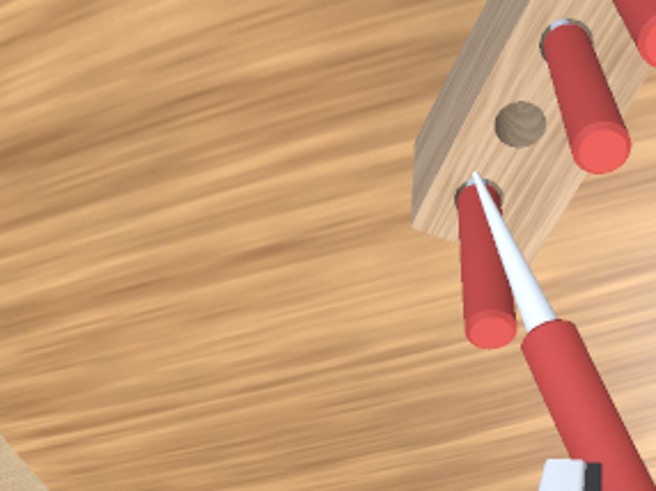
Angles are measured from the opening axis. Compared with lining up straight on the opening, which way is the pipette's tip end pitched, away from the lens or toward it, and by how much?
Toward the lens, 20°

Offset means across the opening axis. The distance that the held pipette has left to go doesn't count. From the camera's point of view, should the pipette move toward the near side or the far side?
Toward the far side.

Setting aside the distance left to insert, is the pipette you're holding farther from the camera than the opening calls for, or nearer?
Nearer

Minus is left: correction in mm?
10.3 mm

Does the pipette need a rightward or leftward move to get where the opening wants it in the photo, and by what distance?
Rightward, 10.3 mm

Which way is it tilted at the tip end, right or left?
left

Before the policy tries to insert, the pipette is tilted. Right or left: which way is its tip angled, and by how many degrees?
Left, 14 degrees

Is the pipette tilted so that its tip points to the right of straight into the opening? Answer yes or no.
no
